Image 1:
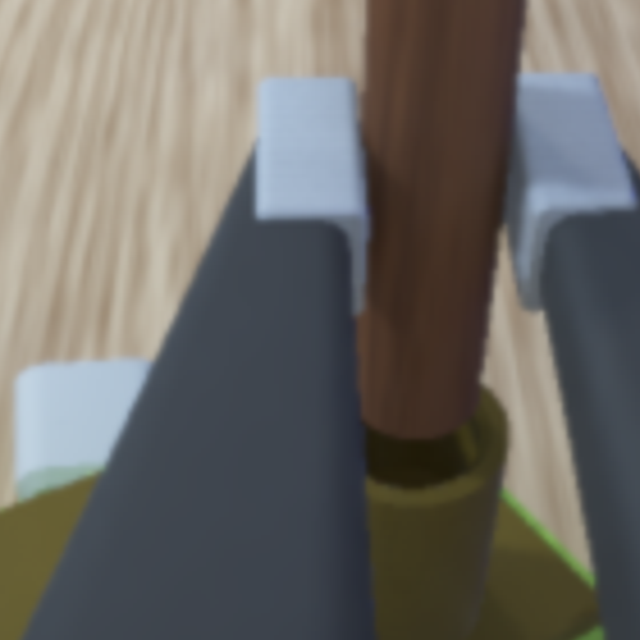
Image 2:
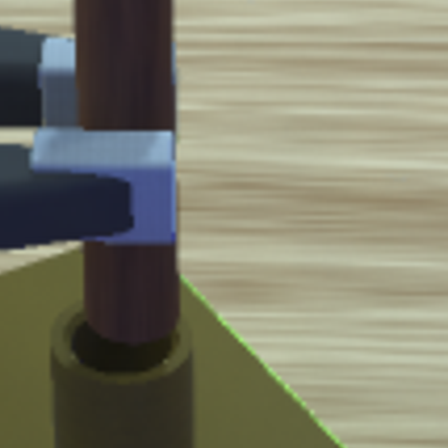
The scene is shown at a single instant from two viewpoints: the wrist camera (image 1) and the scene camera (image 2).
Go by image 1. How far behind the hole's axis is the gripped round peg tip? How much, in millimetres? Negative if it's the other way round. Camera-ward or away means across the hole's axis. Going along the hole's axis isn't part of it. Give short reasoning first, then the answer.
Image 1: leading end at x=414, y=390, hole at x=411, y=429
Image 2: leading end at x=132, y=313, hole at x=121, y=337
Let g be the gap along the axis, d the offset away from image 1's camera, and s the offset to the right in image 1
s ≈ -0.1 mm
In image 1 it looks 4.7 mm out along the axis: 0.65 g + 0.76 d = 4.7
In image 2 it looks 3.7 mm out along the axis: 0.79 g - 0.12 d - 0.6 s = 3.7
Solving: g = 4.9 mm, d = 2.0 mm
Final answer: 2.0
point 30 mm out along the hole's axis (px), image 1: x=427, y=250
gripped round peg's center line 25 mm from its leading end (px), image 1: x=428, y=238
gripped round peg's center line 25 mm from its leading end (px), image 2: x=128, y=186
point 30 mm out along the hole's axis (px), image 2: x=116, y=185
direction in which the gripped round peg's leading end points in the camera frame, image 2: [0.08, 0.91, 0.41]
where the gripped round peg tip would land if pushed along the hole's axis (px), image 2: x=133, y=338
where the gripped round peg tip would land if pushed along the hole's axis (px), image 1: x=412, y=417
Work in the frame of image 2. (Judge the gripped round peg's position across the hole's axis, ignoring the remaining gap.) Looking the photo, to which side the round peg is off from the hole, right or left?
Right
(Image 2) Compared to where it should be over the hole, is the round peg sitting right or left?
right
